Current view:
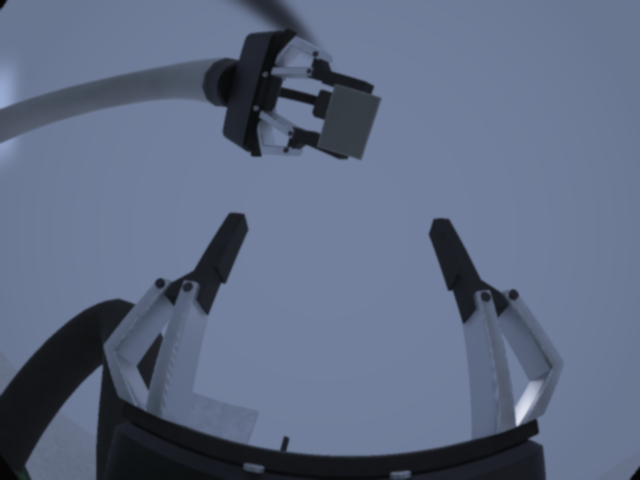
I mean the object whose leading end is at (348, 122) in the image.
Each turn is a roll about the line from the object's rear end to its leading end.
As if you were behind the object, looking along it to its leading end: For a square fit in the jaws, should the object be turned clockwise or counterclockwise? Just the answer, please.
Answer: counterclockwise

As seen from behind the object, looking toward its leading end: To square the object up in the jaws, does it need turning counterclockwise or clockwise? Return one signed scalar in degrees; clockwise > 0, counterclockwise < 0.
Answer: -2

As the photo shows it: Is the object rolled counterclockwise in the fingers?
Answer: yes
